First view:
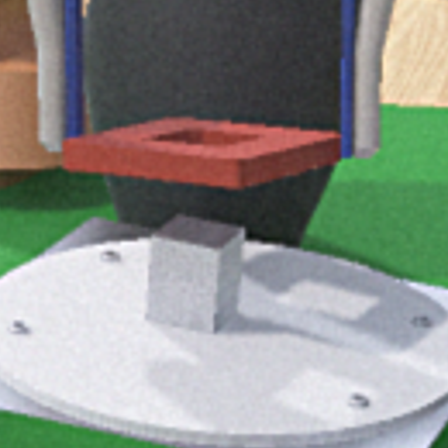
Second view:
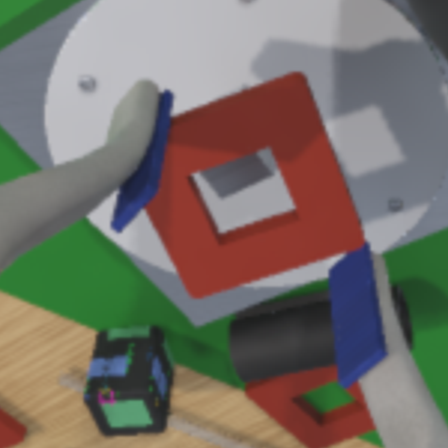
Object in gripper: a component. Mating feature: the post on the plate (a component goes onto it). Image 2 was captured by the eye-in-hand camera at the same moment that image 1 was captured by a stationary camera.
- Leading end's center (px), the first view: (204, 164)
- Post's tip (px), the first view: (198, 232)
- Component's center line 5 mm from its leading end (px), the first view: (205, 138)
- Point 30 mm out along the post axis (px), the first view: (210, 76)
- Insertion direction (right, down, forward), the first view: [-0.12, 0.93, 0.35]
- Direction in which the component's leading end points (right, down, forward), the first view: [-0.03, 0.98, 0.19]
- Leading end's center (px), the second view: (244, 185)
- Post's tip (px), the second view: (230, 166)
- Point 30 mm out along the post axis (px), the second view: (218, 267)
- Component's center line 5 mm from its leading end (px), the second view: (243, 198)
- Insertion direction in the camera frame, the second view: [0.08, -0.72, 0.69]
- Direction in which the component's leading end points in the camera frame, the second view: [0.03, -0.59, 0.81]
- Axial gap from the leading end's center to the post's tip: 11.2 mm
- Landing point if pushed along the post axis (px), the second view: (247, 150)
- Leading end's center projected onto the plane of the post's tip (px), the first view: (200, 221)
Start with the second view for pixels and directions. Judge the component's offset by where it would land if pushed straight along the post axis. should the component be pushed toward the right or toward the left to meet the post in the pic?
toward the left
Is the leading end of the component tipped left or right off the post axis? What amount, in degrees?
Left, 2°
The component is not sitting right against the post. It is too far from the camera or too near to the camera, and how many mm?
Too near to the camera, by 4.7 mm.
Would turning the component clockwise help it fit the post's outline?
No.
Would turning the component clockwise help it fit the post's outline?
No.
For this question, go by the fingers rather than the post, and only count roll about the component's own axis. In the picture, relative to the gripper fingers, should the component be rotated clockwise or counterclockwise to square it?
It should be rotated counterclockwise.
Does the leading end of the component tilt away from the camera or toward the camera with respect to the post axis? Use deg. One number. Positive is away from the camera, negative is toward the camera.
10
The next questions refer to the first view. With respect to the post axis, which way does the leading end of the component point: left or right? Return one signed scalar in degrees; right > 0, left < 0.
4
